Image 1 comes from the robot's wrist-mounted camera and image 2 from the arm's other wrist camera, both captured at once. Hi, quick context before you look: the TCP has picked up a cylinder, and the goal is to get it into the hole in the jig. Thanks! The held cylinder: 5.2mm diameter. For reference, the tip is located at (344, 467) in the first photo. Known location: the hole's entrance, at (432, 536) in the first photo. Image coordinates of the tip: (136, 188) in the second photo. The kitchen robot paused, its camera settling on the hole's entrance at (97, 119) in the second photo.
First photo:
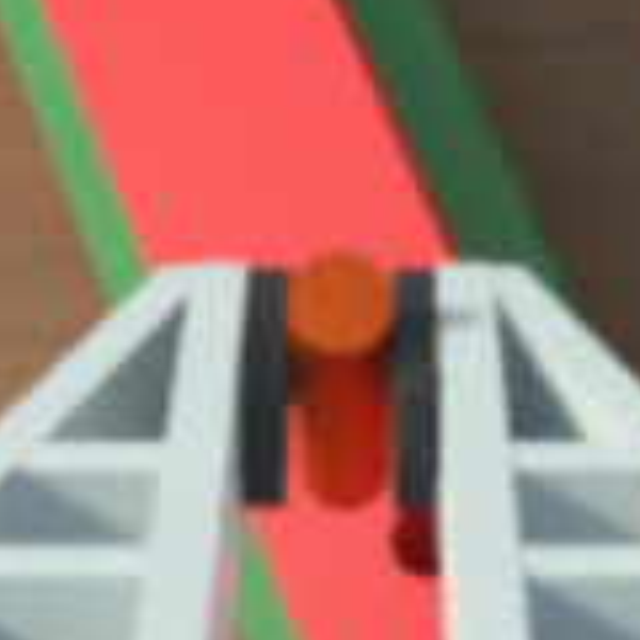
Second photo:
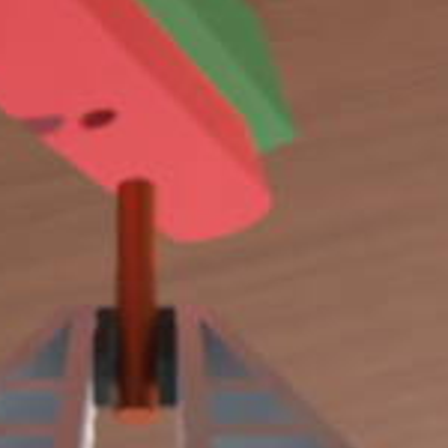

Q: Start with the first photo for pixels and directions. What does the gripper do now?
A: Tilt the cylinder's rear end 15° to the left and 7° toward the top of the picture, pivoting on its tip. Move the cylinder 2.5 mm to the right and 0.5 mm toward the bottom of the picture. Then guide it straight in.
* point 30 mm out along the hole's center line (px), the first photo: (292, 339)
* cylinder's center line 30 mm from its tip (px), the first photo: (340, 314)
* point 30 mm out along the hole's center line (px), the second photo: (157, 327)
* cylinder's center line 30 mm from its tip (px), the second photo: (135, 400)
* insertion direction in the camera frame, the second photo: [-0.26, -0.92, 0.31]
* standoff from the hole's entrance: 10.7 mm
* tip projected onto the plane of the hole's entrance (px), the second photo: (115, 116)
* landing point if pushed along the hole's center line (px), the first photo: (392, 532)
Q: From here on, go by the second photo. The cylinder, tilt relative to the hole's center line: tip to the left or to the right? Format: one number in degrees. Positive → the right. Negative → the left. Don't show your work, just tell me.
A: 14
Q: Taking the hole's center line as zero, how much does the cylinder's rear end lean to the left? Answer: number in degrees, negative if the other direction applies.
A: 14
